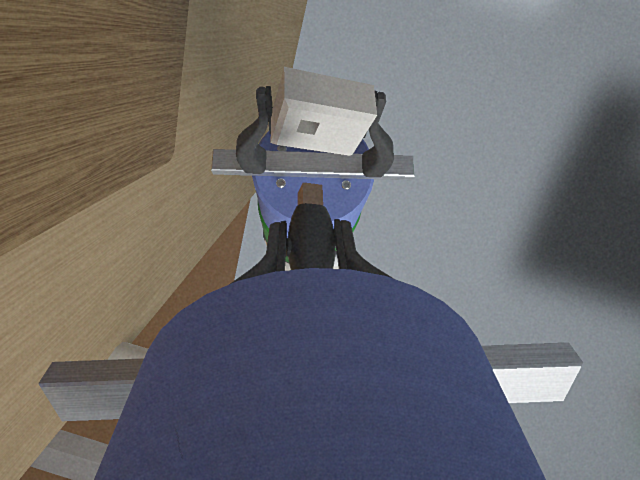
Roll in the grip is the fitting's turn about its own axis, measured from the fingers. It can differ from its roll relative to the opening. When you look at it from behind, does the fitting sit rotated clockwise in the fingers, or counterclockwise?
clockwise
